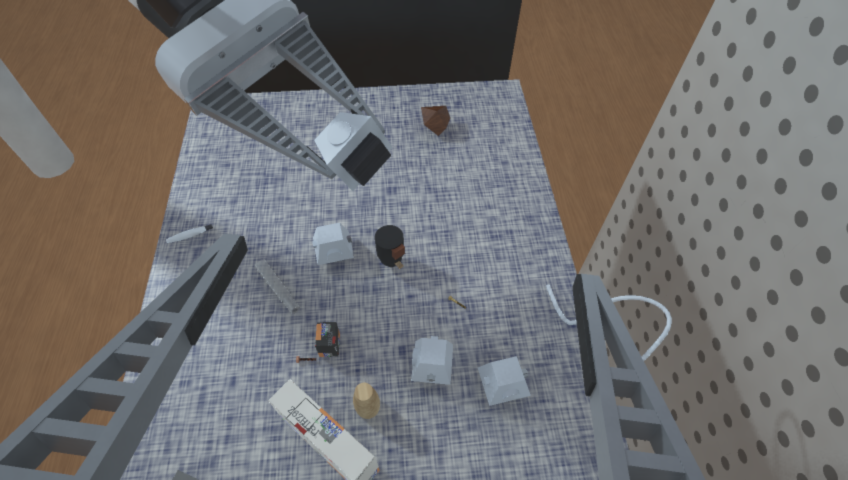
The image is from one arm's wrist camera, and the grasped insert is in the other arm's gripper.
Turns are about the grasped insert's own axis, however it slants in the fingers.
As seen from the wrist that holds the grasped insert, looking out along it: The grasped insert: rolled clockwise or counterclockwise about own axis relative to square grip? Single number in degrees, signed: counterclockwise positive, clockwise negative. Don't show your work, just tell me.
-12.8
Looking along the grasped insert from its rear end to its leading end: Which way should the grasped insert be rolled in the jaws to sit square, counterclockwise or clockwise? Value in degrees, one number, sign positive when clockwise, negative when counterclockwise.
-12.8
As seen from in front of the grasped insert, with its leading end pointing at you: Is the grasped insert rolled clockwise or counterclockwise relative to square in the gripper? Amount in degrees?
counterclockwise, 12.8 degrees
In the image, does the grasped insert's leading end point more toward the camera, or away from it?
toward
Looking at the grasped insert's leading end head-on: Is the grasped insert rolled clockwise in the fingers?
no
